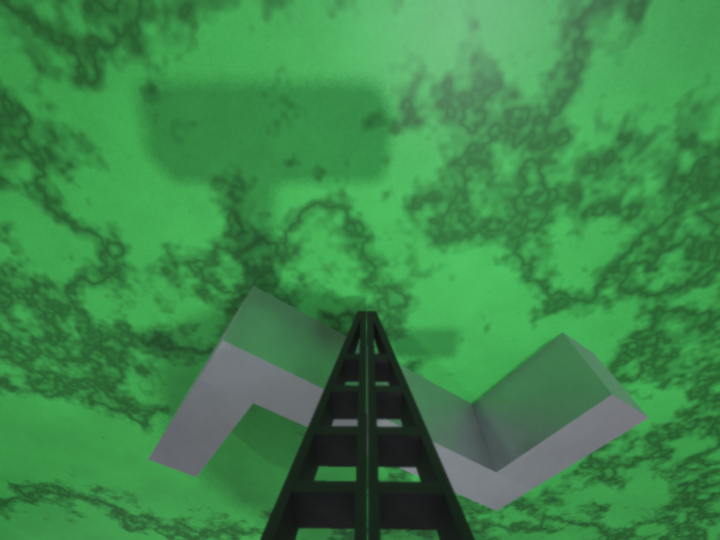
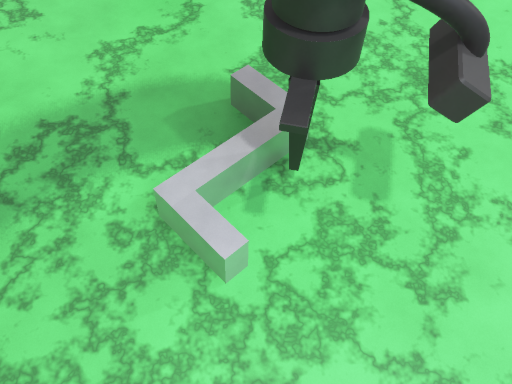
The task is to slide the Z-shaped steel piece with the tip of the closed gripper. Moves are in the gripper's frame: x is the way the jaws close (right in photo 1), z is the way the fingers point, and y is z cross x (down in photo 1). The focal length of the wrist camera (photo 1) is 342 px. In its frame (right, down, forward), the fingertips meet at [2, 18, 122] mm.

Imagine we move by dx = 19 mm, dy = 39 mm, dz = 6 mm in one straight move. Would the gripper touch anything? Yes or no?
Yes
